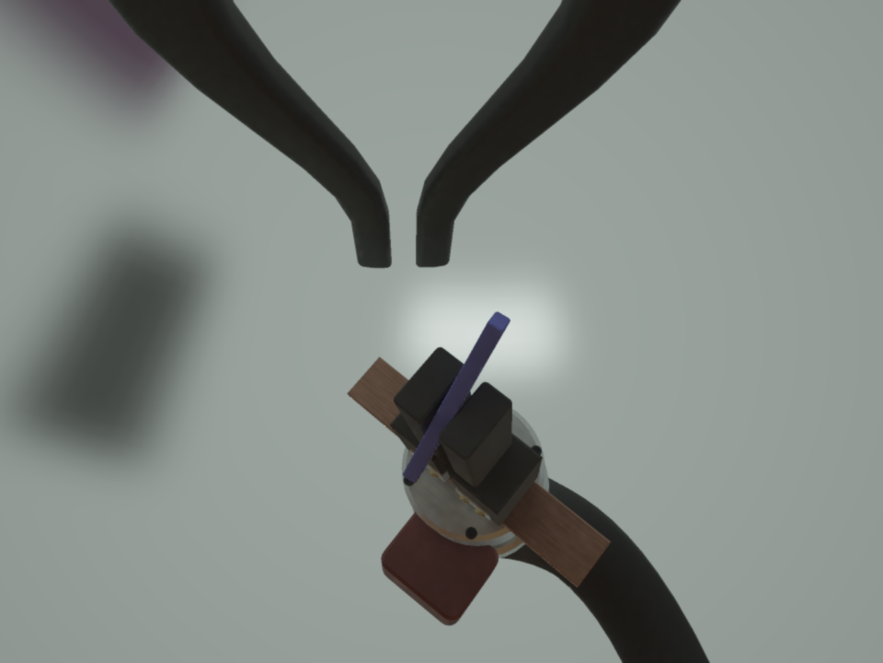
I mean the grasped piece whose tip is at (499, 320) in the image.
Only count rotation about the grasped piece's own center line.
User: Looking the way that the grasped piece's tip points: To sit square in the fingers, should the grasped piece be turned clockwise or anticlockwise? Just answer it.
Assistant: anticlockwise

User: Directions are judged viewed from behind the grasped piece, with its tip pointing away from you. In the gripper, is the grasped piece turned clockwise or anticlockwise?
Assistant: clockwise
